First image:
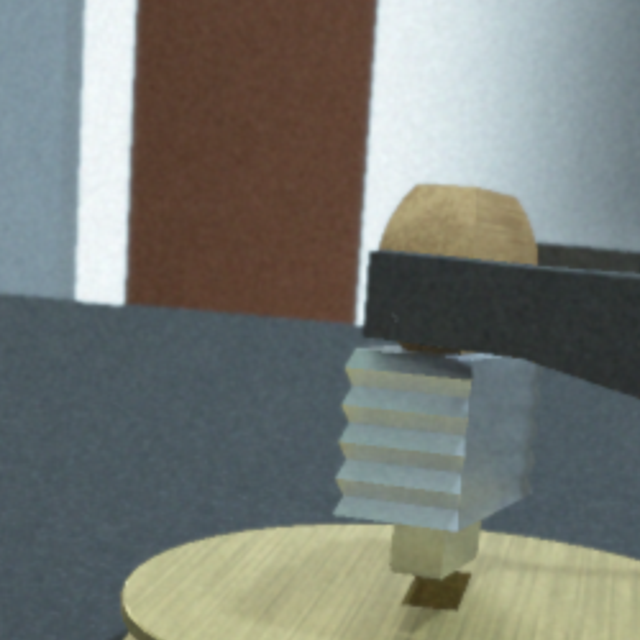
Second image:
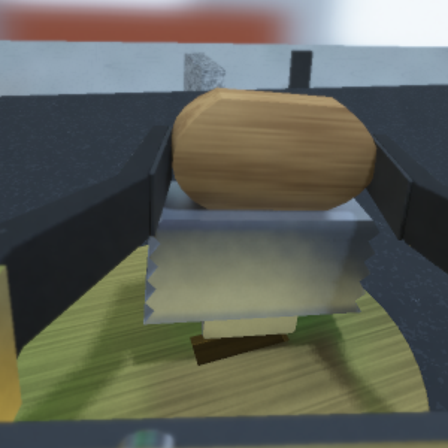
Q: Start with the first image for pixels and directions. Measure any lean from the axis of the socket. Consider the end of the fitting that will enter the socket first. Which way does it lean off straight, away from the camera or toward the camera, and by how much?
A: Toward the camera, 4°
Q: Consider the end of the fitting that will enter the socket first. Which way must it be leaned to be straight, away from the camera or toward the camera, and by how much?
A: Away from the camera, 4°
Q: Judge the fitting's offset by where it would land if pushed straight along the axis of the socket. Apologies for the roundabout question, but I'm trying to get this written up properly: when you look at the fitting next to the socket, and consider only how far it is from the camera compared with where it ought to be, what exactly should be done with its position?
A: Move it closer to the camera
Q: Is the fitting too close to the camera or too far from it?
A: Too far
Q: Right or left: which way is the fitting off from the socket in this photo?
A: It's off to the left.
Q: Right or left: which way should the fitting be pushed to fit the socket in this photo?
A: It should be pushed to the right.
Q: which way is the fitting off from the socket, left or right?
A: left
